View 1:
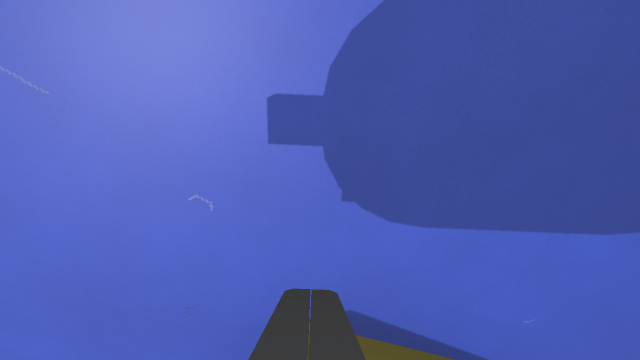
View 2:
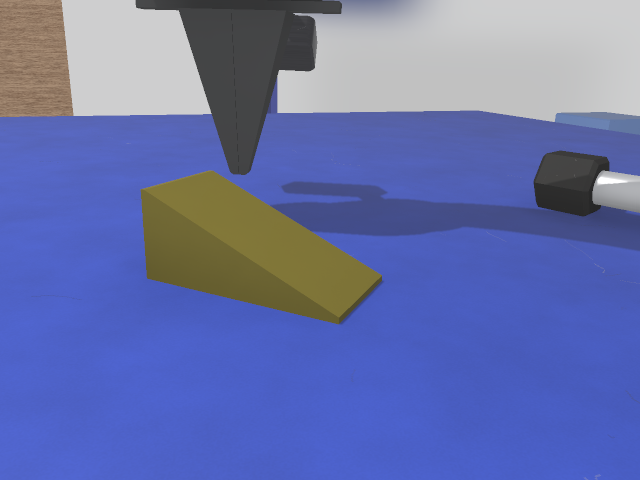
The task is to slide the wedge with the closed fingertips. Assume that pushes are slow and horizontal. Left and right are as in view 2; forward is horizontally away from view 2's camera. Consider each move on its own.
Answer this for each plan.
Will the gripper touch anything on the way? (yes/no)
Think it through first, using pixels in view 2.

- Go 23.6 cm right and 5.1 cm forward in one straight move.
Path of the gripper's tip: [240, 173] to [587, 169]
Height above the table: 3.2 cm to 3.2 cm
After 22.4 cm, a finger hits the dumbbell at [571, 167].
Answer: yes

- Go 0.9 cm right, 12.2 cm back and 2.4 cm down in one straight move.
Path of the gripper's tip: [240, 173] to [223, 288]
Height above the table: 3.2 cm to 0.9 cm
After 4.5 cm, a finger hits the wedge at [213, 171].
Answer: yes
